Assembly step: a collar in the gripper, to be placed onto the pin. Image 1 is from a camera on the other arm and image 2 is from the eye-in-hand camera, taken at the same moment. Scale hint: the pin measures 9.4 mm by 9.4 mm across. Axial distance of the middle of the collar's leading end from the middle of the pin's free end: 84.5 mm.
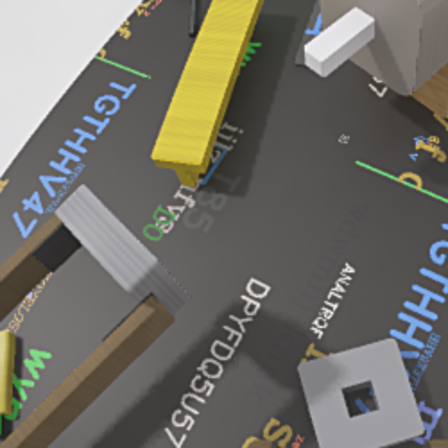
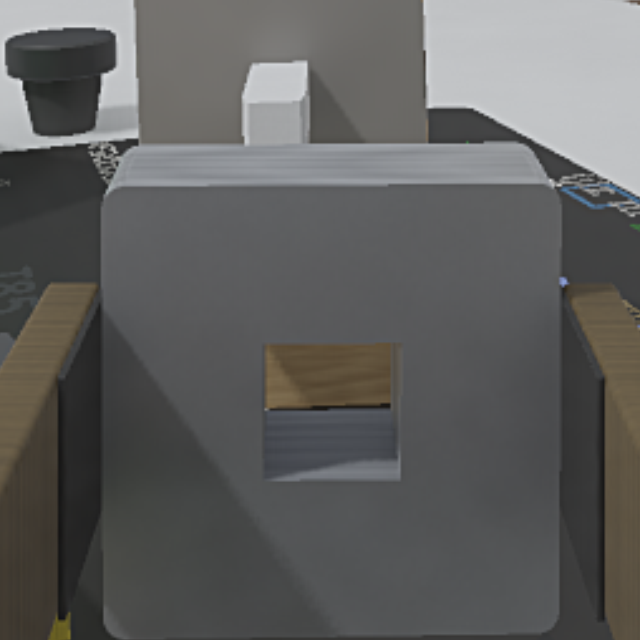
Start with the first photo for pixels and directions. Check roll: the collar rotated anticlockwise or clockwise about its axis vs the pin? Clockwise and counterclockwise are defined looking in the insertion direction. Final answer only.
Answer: clockwise
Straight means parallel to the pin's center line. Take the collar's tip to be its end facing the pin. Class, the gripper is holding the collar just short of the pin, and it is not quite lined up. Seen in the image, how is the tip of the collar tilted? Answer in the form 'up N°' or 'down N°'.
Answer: up 2°
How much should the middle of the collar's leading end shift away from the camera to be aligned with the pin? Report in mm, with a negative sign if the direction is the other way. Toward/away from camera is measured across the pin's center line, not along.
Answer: 4.3
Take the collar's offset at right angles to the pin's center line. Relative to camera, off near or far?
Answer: Near
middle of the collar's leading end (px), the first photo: (138, 243)
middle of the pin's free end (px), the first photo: (313, 63)
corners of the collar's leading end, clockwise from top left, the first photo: (81, 181), (159, 261), (192, 298), (122, 228)
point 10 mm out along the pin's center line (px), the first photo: (292, 80)
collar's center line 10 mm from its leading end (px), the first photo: (115, 266)
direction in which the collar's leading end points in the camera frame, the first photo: [0.66, -0.70, 0.27]
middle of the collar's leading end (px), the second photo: (328, 348)
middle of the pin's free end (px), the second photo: (274, 128)
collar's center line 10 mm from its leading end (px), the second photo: (331, 400)
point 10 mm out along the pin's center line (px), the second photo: (271, 144)
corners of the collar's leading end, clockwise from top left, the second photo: (120, 144), (536, 141), (533, 549), (121, 554)
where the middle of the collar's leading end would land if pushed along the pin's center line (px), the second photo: (329, 126)
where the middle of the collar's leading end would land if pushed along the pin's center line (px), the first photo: (330, 75)
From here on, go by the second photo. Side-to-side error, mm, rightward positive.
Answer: 8.1 mm
